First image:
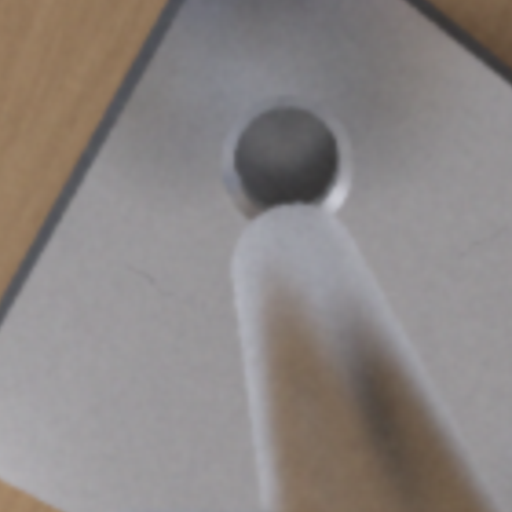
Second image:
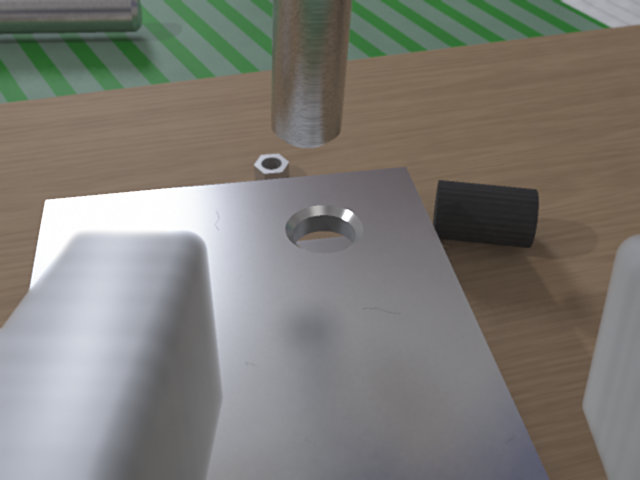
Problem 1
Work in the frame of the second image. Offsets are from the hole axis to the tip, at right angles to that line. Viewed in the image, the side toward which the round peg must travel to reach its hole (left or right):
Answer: Right
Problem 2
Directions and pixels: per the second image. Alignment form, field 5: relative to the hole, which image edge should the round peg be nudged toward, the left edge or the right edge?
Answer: Right edge
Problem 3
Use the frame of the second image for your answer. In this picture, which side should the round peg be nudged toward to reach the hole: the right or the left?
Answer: It should be nudged toward the right.
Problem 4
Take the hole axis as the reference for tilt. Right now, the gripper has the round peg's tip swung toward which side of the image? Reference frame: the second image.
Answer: Left
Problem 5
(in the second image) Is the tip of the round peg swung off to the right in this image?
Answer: No.
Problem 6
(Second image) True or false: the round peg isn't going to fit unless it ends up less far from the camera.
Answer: False
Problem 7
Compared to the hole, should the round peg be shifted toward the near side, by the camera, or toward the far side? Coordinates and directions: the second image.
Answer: Toward the far side, 3.8 mm.
